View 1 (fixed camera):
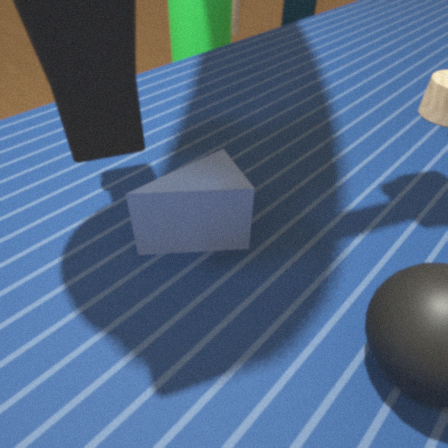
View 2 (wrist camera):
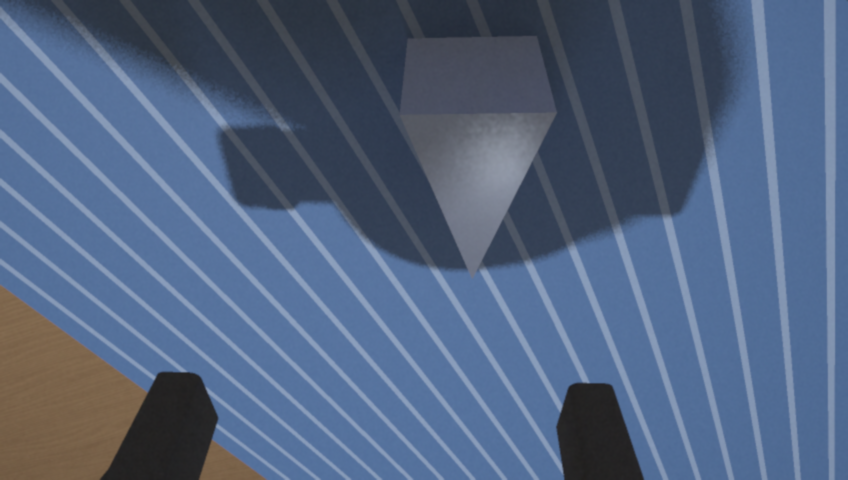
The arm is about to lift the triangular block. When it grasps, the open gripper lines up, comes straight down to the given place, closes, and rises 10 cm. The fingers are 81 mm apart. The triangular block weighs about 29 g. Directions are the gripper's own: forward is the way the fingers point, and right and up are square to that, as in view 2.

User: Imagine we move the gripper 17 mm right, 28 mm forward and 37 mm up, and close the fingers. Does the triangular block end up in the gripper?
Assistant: No.

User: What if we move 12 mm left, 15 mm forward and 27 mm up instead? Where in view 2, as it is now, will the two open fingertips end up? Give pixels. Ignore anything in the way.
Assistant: (142, 269) and (515, 278)

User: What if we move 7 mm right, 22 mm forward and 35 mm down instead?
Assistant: (281, 399) and (553, 406)

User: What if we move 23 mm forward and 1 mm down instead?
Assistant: (235, 323) and (546, 331)

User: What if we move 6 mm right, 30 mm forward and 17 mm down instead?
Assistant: (276, 339) and (559, 346)
